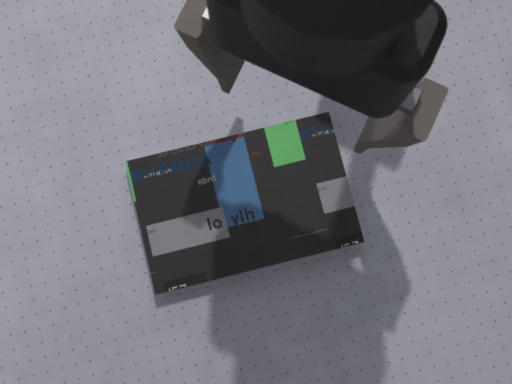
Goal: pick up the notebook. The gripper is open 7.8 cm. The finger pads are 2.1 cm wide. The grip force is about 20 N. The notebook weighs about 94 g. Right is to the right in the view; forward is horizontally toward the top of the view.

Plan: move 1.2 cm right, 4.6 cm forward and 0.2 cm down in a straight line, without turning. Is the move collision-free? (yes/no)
yes
